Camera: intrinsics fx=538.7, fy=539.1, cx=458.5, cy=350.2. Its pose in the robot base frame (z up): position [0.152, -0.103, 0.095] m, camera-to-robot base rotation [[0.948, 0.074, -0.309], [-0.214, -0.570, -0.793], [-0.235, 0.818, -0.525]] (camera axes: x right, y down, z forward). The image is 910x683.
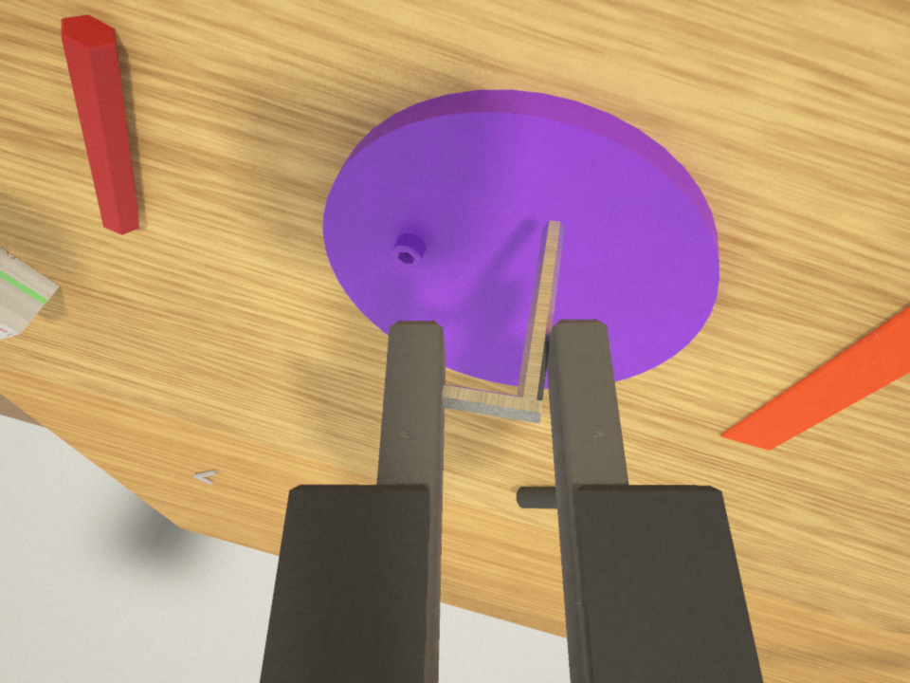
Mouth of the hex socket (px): x=406, y=258
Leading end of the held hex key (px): x=553, y=226
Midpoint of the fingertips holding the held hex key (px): x=496, y=332
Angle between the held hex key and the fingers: 11°
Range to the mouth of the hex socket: 13.1 cm
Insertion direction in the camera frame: [0.23, -0.82, 0.53]
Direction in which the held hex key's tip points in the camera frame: [0.19, -0.85, 0.49]
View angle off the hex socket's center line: 51°
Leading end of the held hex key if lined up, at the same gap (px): x=397, y=280
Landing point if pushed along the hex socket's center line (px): x=559, y=200
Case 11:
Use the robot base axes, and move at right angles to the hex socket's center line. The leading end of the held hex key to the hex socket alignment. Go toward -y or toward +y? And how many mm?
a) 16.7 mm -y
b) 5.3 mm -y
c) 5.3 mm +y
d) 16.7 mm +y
a
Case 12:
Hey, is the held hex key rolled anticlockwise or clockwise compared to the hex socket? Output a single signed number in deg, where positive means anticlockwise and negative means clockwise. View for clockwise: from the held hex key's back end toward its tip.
-12
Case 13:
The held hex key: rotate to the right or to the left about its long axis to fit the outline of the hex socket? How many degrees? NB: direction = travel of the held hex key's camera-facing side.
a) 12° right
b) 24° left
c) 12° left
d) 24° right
c
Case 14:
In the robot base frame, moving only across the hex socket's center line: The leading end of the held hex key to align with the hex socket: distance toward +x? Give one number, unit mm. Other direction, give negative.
-37.5
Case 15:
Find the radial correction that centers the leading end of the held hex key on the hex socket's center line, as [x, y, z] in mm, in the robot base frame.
[-37.5, -16.7, 0.0]
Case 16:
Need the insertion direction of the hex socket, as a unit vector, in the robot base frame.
[0.00, 0.00, -1.00]
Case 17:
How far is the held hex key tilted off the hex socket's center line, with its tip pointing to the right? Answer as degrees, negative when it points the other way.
-3
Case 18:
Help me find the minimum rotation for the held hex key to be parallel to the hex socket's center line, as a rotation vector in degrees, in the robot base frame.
[-3, -2, 0]
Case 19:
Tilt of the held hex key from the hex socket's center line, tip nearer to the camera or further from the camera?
Nearer
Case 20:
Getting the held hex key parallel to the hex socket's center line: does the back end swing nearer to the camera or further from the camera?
Nearer
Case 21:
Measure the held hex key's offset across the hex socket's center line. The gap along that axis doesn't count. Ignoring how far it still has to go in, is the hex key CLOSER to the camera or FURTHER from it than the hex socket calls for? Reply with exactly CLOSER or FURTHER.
CLOSER
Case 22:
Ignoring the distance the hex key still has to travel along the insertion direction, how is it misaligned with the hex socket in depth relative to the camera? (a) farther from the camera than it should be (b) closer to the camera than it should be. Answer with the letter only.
b
